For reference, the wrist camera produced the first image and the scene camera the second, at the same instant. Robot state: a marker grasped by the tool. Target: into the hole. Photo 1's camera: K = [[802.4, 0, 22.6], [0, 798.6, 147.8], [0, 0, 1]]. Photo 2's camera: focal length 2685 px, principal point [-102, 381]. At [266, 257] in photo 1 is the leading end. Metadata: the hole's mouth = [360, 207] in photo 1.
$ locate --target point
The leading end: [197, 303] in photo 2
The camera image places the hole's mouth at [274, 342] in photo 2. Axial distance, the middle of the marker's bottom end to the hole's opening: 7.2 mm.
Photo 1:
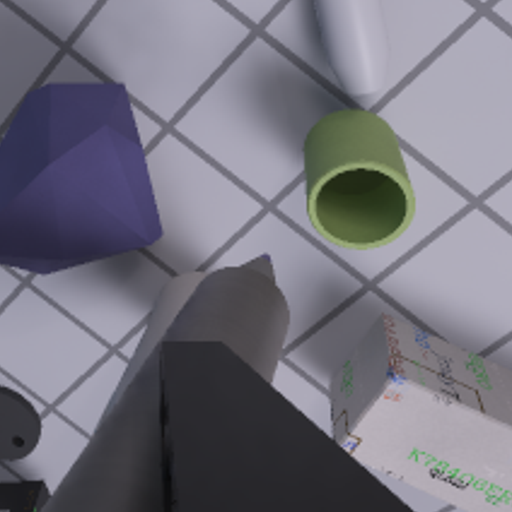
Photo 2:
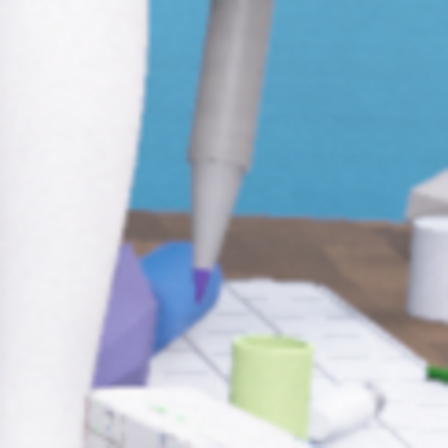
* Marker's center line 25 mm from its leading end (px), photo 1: [247, 297]
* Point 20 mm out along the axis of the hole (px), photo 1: [370, 261]
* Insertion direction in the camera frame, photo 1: [0.28, -0.40, 0.87]
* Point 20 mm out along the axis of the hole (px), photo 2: [280, 258]
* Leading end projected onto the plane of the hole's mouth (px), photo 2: [195, 333]
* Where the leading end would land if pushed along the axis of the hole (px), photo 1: [267, 238]

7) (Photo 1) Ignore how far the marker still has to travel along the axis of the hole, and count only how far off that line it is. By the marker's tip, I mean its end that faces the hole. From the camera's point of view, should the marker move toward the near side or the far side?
Toward the near side.

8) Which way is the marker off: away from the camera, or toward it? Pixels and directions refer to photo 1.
away

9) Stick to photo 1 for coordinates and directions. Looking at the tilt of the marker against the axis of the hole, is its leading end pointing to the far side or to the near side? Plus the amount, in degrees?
Far side, 15.8°

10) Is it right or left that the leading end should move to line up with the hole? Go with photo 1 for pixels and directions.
Right

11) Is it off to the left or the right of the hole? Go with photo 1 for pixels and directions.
left
